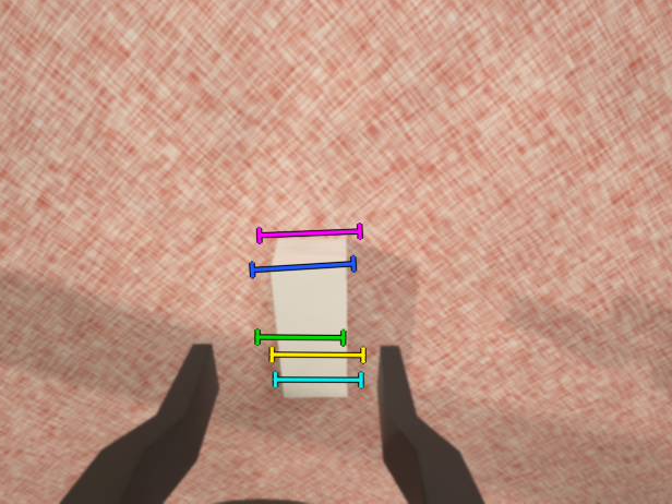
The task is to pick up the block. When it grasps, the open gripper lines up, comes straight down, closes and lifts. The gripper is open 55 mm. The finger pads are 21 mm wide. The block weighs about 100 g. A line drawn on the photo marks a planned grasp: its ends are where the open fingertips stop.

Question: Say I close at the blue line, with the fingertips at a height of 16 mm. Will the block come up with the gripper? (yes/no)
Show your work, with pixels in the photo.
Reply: Open fingertips: (252, 269) and (353, 263)
Way in: clear.
The fingers overlap it by 16 mm from their tips.
Width at the pads: 37 mm
Once gripped, the pads press on it head-on.
Weight: about 100 g
Center of mass: (314, 320), 39 mm horizontally from the middle of where it's gripped
The pads can hold that.
Answer: yes
